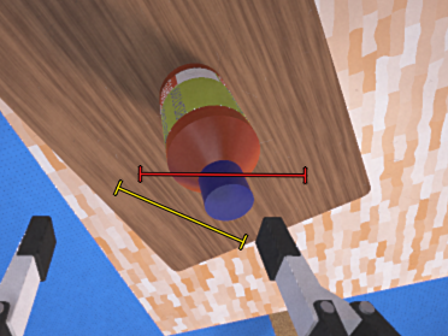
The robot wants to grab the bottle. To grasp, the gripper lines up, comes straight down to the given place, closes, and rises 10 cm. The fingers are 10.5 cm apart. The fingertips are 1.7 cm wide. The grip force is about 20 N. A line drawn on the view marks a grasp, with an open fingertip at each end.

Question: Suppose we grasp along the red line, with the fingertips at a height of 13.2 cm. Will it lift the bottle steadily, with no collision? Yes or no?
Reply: Yes
